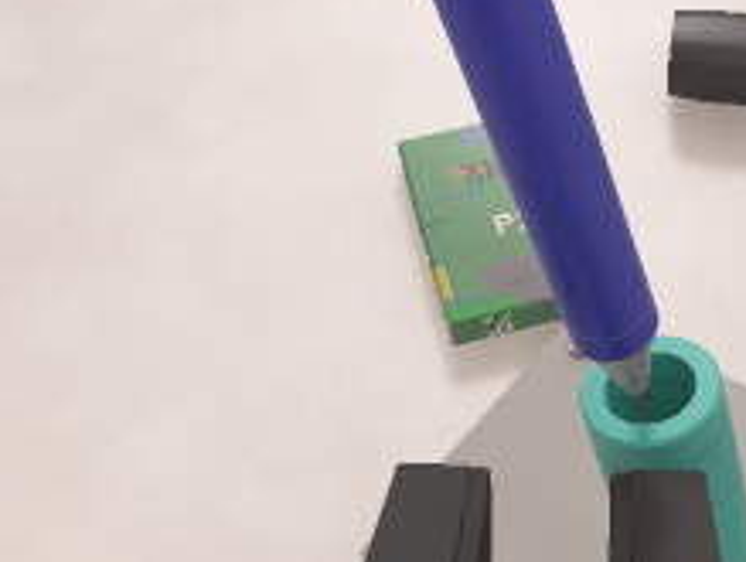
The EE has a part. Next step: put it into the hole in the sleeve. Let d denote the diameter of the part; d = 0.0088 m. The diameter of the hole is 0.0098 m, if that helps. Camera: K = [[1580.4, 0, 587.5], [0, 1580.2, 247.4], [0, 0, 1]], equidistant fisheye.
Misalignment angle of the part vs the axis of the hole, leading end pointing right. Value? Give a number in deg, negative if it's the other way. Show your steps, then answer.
Leading end at (643, 403)
50 mm back along its center line: (505, 34)
If it were straight, that would be at (532, 9)
The difference has a component of 32.2 px left
At about 12.51 px/mm, that's 32.2 / 12.51 = 2.6 mm
Its rear end leans asin(2.6 / 50) = 3° that way, so its leading end points right
Answer: 3
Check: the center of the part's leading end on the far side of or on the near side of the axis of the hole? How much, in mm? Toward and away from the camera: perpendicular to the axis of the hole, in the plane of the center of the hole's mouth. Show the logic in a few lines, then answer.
Leading end at (643, 403), hole at (650, 387)
Gap along the axis ≈ 1.0 mm
Pushed straight in, it lands at (645, 410)
Its miss has a component of 20.3 px to the near side
Scale that way ≈ 7.32 px/mm
Offset = 20.3 / 7.32 = 2.8 mm
Answer: Near side, 2.8 mm
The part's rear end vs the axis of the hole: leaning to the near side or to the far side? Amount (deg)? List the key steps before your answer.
If it were straight, the part would be seen about 41° from end-on
It's seen about 38° from end-on
Its rear end leans 41 - 38 = 3° to the near side, so its leading end points to the far side
Answer: Near side, 3°
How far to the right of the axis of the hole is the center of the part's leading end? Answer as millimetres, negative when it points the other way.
-1.1
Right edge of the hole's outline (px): (695, 375)
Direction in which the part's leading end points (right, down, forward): [0.24, 0.66, 0.71]
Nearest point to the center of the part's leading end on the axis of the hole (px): (648, 381)
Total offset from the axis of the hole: 3.0 mm
